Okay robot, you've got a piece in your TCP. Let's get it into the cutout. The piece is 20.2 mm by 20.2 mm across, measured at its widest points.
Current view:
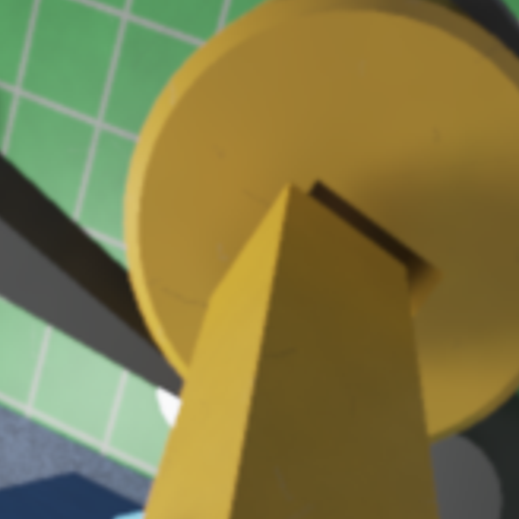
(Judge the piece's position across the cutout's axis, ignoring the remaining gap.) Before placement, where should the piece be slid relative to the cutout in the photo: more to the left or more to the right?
It should be slid more to the right.
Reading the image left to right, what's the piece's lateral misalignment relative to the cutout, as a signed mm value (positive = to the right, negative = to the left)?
-4.5 mm
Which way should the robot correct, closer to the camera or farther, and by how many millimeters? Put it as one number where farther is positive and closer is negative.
+1.5 mm
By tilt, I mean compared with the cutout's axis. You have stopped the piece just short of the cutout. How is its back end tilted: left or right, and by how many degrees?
Right, 3°
